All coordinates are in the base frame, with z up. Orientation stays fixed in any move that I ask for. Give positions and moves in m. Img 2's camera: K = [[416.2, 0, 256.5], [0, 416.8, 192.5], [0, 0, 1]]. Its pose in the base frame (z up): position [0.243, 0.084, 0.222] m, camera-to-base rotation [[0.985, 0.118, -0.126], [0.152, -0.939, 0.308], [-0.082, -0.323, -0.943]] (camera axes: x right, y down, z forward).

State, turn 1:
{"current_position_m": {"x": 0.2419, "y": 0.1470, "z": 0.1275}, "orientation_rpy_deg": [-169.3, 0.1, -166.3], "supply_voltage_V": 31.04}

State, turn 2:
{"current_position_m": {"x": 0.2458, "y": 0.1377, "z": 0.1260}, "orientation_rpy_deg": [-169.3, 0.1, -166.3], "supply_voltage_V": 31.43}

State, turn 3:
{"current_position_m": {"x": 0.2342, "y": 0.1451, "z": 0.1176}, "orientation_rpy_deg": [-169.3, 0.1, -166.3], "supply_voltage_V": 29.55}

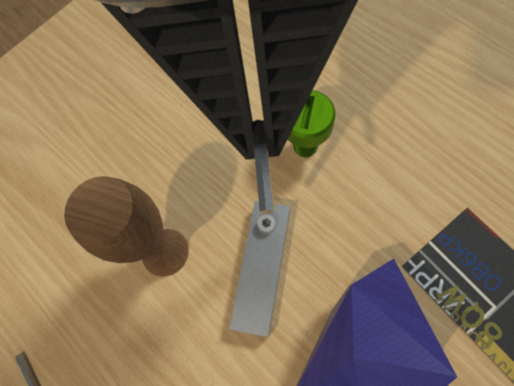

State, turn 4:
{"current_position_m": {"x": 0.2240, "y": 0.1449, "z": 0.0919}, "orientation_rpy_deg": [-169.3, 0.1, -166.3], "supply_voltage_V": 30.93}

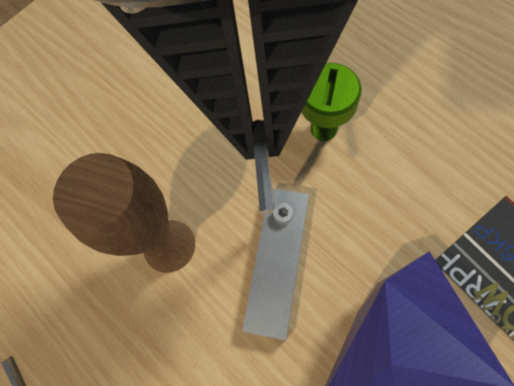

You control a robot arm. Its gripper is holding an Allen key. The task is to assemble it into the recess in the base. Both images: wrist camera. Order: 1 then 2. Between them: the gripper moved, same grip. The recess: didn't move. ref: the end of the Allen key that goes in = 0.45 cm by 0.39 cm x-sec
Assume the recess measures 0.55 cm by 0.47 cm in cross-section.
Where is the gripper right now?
{"x": 0.2240, "y": 0.1449, "z": 0.0919}
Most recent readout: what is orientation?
[-169.3, 0.1, -166.3]
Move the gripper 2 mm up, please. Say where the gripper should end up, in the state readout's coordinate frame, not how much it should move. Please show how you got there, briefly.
Now at {"x": 0.2240, "y": 0.1449, "z": 0.0919}
Move by {"x": 0.0000, "y": 0.0000, "z": 0.0020}
x: 0.2240 + 0.0000 = 0.2240
y: 0.1449 + 0.0000 = 0.1449
z: 0.0919 + 0.0020 = 0.0939
=> {"x": 0.2240, "y": 0.1449, "z": 0.0939}
